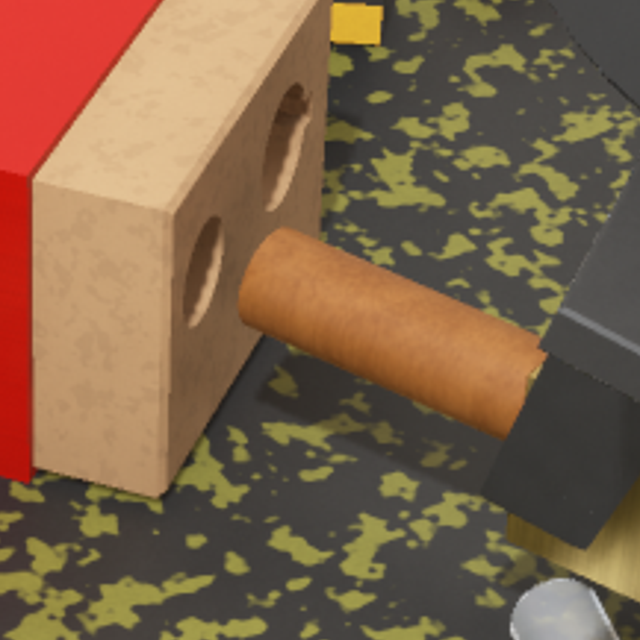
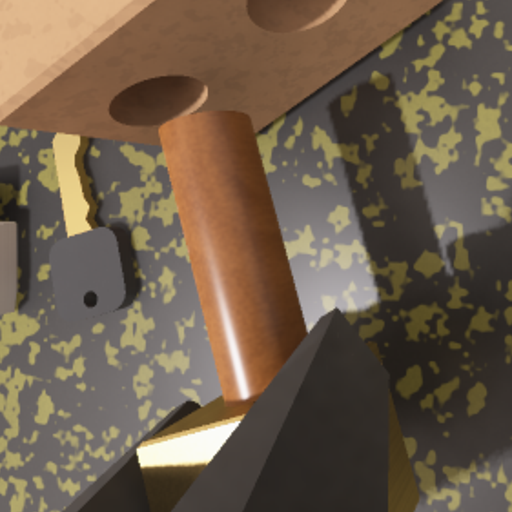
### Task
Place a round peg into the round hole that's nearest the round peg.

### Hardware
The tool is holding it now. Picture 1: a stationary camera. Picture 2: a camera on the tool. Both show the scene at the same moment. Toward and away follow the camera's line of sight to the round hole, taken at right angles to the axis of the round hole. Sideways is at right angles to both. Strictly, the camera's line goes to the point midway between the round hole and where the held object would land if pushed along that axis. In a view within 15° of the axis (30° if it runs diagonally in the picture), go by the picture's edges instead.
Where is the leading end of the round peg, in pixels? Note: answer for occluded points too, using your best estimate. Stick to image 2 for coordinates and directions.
(206, 125)
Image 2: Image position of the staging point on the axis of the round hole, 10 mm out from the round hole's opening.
(186, 151)
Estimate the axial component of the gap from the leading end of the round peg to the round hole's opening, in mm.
7
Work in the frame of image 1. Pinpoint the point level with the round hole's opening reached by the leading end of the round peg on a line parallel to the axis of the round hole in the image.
(214, 264)
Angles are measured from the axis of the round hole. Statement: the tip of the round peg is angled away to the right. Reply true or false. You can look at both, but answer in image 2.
true
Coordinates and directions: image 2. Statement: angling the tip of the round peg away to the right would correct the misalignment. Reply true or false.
false
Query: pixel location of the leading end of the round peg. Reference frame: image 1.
(268, 277)
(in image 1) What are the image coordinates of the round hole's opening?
(203, 271)
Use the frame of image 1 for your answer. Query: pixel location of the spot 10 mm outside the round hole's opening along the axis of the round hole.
(278, 288)
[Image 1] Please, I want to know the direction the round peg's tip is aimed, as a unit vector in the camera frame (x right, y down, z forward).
[-0.81, -0.41, 0.42]
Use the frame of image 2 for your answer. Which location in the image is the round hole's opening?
(161, 101)
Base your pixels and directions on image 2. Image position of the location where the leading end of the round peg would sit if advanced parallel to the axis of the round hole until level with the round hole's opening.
(188, 90)
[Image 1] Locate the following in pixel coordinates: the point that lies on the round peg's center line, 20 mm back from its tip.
(401, 335)
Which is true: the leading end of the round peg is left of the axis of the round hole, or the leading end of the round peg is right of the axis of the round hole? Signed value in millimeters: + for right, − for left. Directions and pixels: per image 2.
4
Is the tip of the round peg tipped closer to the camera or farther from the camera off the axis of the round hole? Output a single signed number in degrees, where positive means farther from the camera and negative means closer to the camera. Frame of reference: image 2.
-9
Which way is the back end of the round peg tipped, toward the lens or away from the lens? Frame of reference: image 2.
Away from the lens
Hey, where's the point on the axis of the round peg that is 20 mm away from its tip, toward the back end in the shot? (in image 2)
(236, 240)
